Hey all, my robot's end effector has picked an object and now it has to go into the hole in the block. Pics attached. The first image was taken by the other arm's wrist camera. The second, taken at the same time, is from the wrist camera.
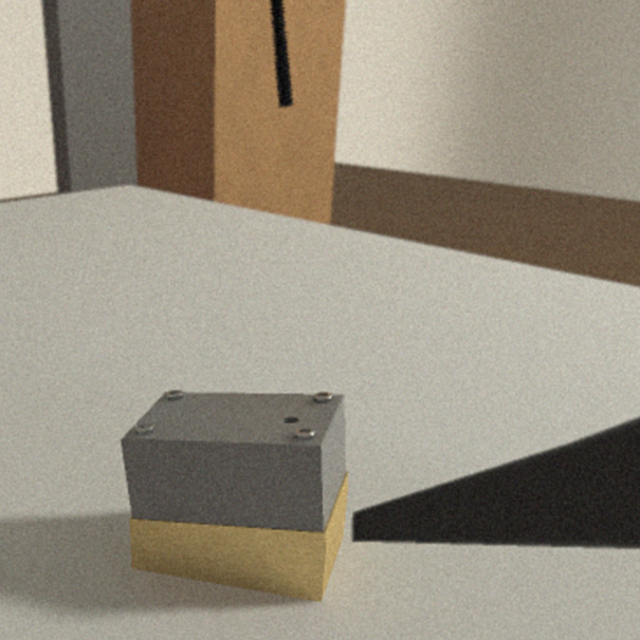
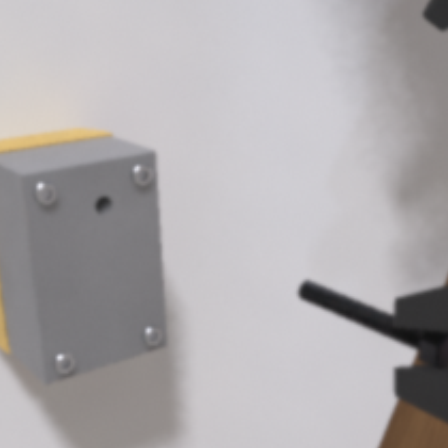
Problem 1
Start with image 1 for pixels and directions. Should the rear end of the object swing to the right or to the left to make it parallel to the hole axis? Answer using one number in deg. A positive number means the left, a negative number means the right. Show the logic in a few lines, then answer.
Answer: Leading end at (286,106)
20 mm back along its center line: (277,9)
If it were straight, that would be at (282,8)
The difference has a component of 5.0 px to the left
At about 4.5 px/mm, that's 5.0 / 4.5 = 1.1 mm
Its rear end leans asin(1.1 / 20) = 3° that way, so its leading end points to the right
Answer: -3
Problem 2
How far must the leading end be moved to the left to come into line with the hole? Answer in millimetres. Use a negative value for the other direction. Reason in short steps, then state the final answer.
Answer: Leading end at (286,106), hole at (290,420)
Gap along the axis ≈ 80.6 mm
Pushed straight in, it lands at (298,420)
Its miss has a component of 7.9 px to the right
Scale that way ≈ 3.56 px/mm
Offset = 7.9 / 3.56 = 2.2 mm
Answer: 2.2
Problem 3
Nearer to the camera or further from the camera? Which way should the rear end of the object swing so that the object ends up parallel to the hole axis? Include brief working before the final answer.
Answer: If it were straight, the object would be seen about 87° from end-on
It's seen about 82° from end-on
Its rear end leans 87 - 82 = 5° nearer to the camera, so its leading end points further from the camera
Answer: further
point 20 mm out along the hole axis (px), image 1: (287,352)
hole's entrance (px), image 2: (103,205)
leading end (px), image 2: (304,289)
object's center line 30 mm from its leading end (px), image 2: (442,348)
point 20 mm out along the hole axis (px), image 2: (141,223)
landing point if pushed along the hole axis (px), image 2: (102,197)
